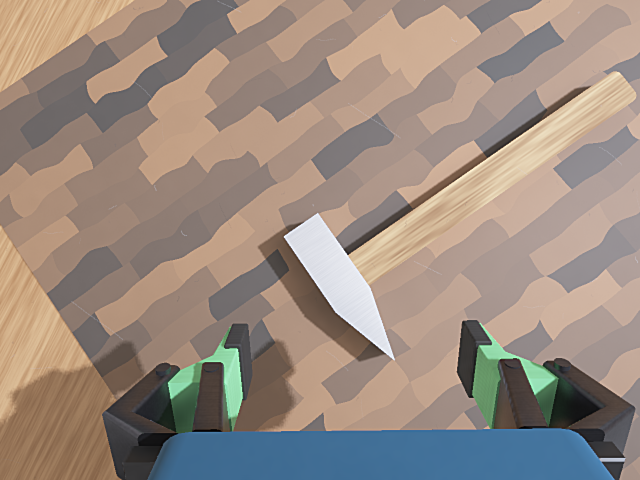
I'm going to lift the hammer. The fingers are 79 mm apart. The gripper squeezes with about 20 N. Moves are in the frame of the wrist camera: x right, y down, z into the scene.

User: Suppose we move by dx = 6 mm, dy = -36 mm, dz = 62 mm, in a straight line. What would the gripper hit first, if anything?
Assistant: Nothing
